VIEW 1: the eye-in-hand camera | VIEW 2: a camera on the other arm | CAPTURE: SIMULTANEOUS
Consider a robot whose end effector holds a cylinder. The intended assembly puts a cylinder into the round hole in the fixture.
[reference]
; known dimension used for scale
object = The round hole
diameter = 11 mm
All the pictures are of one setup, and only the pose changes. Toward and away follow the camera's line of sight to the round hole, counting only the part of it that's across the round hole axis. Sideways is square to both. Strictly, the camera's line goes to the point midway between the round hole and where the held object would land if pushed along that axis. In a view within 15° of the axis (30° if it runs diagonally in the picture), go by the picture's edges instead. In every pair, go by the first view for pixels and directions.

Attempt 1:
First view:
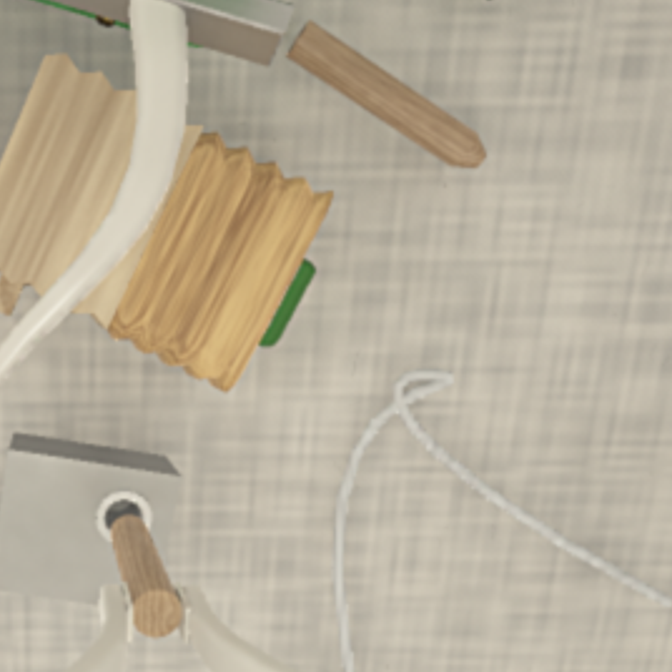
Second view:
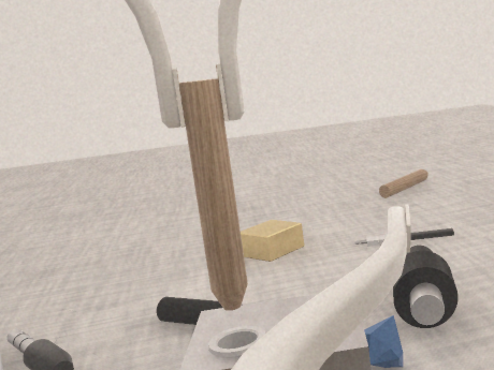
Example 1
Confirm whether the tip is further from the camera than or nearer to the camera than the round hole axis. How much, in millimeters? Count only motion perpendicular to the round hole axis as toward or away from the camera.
0.0 mm
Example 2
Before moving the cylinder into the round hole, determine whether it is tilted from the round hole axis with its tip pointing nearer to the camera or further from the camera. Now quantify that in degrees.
0°
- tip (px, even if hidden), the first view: (127, 527)

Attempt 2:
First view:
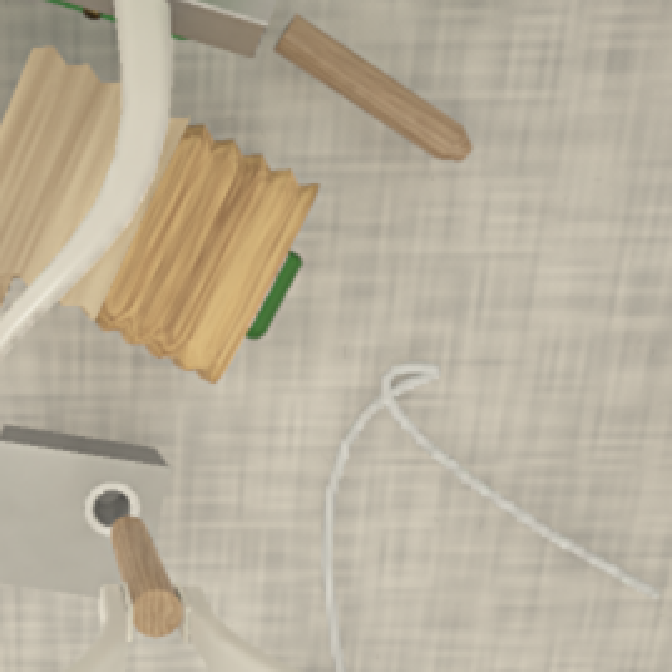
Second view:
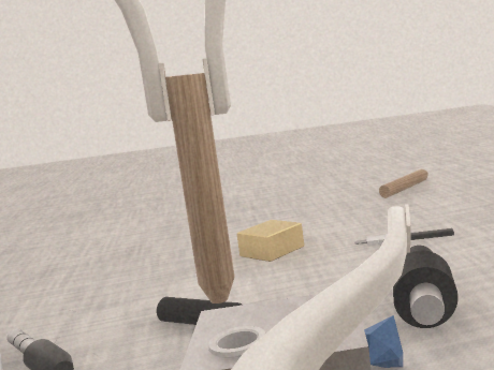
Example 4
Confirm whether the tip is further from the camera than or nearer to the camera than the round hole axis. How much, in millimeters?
further, 3.2 mm
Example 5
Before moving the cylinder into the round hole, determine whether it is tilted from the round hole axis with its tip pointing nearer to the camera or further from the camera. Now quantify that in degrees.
0°
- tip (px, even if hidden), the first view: (127, 527)

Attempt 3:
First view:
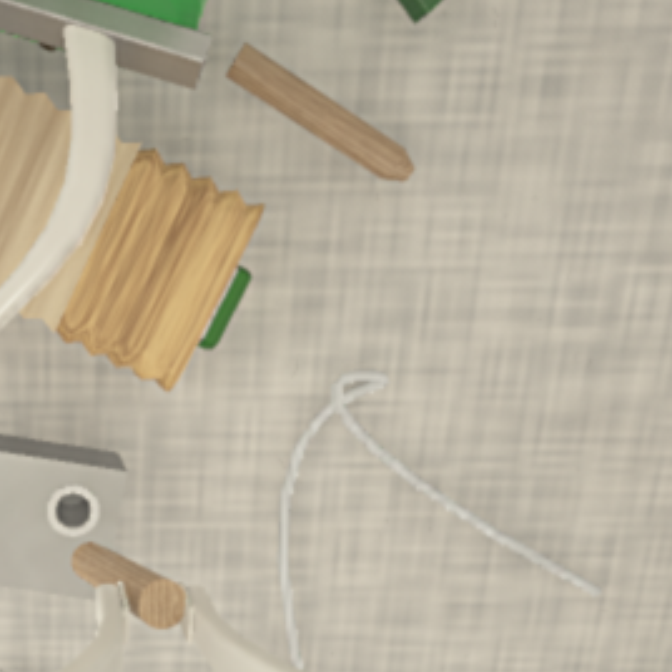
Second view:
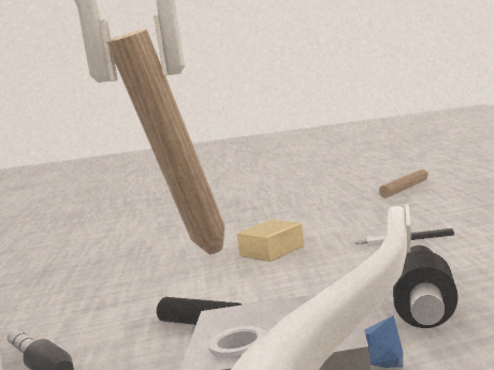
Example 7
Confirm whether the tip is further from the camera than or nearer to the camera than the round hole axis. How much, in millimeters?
further, 7.0 mm
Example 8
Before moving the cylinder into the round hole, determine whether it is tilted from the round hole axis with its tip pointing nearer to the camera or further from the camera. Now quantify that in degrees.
further, 8°
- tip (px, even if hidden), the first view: (83, 557)

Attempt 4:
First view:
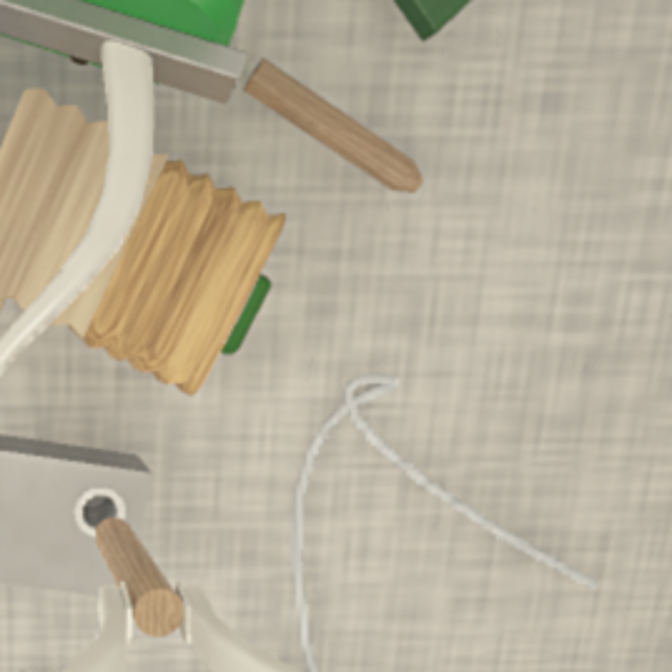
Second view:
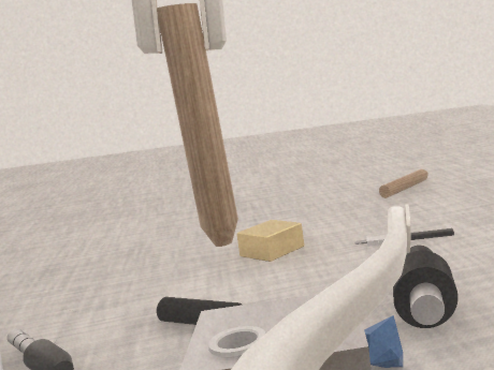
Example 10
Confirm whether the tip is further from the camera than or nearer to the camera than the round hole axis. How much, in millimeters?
nearer, 2.2 mm
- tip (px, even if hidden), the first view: (109, 529)

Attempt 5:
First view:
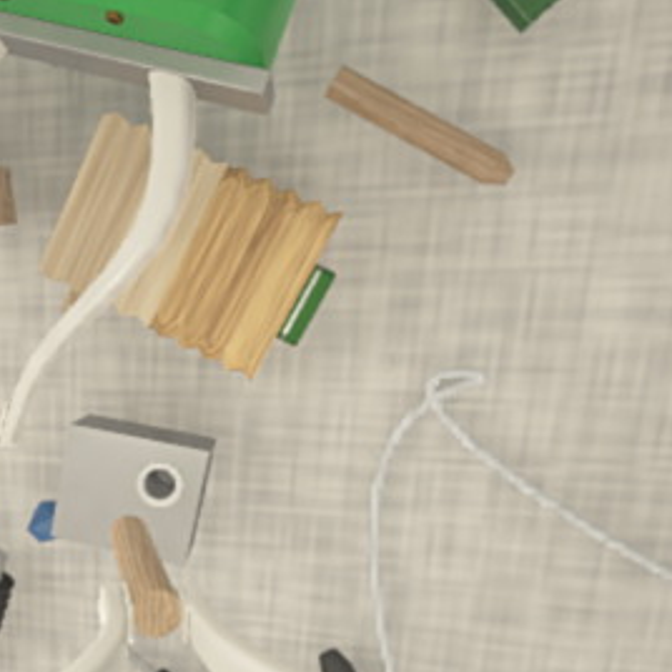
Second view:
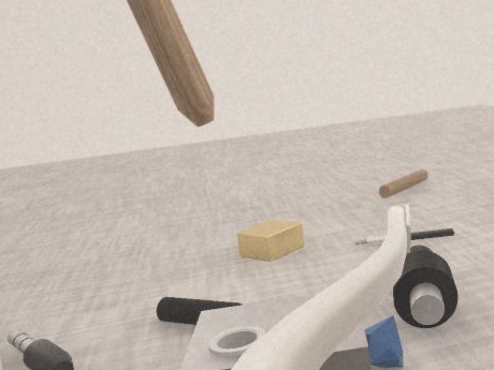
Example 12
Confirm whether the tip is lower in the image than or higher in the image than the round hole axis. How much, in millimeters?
higher, 0.1 mm
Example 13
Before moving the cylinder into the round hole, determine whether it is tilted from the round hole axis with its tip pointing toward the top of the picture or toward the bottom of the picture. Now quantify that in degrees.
up, 1°
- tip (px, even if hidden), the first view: (127, 527)
